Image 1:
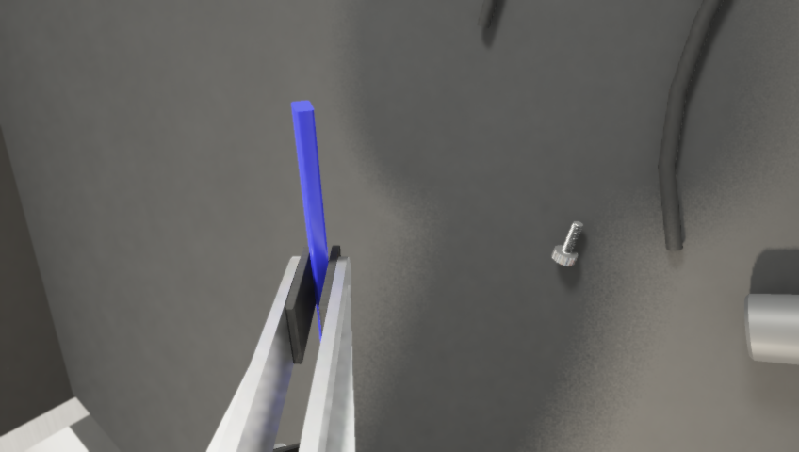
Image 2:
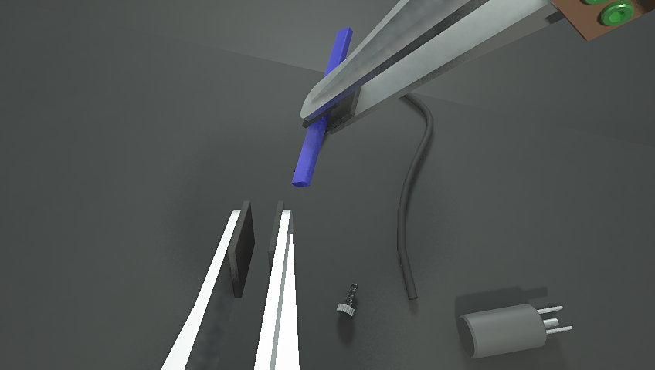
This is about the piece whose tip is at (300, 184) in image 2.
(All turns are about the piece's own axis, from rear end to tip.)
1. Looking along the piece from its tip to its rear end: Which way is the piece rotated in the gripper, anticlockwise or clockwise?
Clockwise
